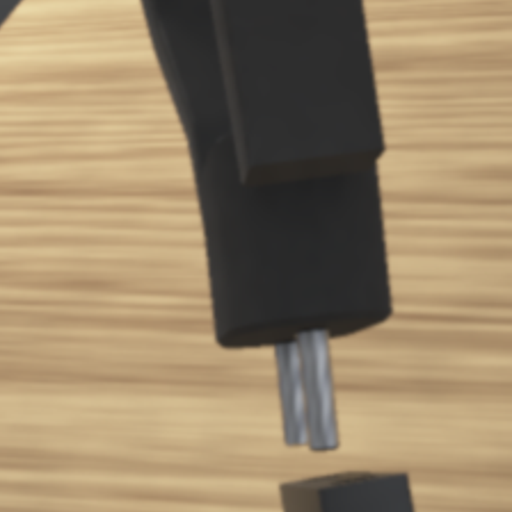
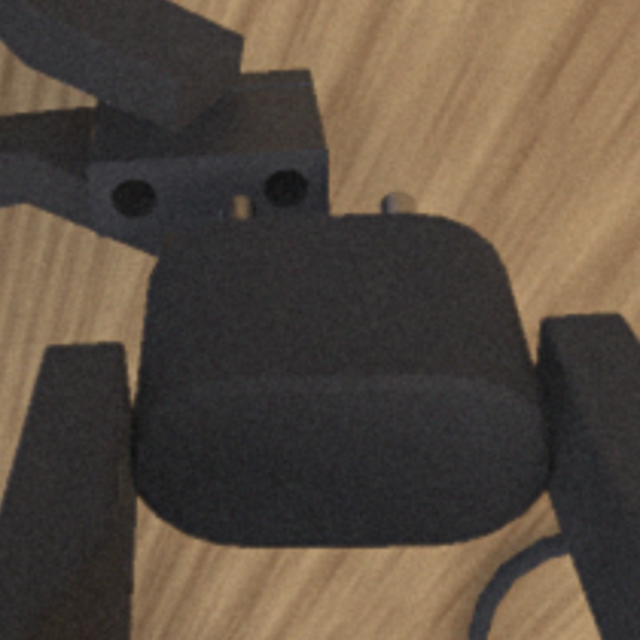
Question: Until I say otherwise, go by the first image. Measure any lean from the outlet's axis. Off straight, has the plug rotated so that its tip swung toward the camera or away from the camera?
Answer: Away from the camera

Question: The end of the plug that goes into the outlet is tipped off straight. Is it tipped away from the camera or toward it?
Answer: away

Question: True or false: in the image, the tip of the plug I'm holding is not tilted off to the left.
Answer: False

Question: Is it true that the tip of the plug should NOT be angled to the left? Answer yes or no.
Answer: yes

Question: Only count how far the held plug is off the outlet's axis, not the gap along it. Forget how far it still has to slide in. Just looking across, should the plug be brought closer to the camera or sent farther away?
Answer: closer

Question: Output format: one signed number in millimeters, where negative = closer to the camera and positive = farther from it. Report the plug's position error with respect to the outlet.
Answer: 12.8

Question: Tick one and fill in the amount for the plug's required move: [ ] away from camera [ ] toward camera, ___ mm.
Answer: Toward camera, 12.8 mm

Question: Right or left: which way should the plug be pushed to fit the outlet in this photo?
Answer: It should be pushed to the right.

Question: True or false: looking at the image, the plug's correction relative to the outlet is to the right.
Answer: True
